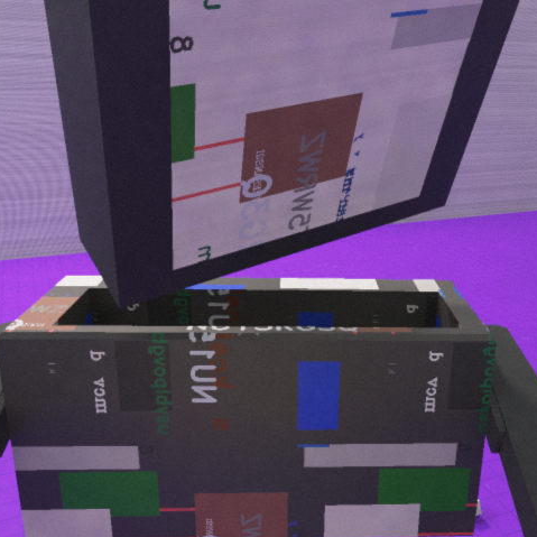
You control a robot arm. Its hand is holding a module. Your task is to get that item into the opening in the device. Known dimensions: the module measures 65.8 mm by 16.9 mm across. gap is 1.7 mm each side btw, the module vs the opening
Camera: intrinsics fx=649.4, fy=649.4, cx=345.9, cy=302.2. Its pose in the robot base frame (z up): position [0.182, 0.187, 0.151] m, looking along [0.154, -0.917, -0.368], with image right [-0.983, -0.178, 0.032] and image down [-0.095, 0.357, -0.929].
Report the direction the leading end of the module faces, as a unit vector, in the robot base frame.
[0.22, -0.38, -0.90]
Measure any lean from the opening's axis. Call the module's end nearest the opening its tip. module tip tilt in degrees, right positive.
-6
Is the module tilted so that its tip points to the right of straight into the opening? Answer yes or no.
no
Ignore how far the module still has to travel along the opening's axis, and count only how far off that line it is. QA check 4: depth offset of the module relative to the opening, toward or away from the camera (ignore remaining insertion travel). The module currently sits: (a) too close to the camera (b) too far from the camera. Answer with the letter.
b
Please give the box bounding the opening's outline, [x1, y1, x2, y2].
[51, 287, 462, 327]
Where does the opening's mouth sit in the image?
(265, 306)
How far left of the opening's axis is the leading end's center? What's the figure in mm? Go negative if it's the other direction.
-2.9
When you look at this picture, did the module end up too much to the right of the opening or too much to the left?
right
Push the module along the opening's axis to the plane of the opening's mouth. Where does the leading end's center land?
(281, 302)
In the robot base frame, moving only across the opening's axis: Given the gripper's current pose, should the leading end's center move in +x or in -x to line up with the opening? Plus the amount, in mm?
+x, 2.1 mm
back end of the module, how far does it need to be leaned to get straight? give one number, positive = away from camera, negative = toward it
+28°
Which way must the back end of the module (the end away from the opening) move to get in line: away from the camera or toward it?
Away from the camera
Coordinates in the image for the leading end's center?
(281, 221)
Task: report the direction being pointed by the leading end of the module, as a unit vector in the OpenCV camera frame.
[-0.18, 0.68, 0.71]
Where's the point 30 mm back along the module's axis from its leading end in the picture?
(303, 65)
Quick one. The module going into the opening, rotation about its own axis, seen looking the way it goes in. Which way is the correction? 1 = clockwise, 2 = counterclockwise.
1
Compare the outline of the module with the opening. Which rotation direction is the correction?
Clockwise
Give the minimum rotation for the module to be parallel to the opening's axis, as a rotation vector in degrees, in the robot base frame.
[25, 13, 0]
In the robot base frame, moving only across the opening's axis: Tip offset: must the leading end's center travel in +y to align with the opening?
yes
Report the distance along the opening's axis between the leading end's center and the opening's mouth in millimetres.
15.5 mm
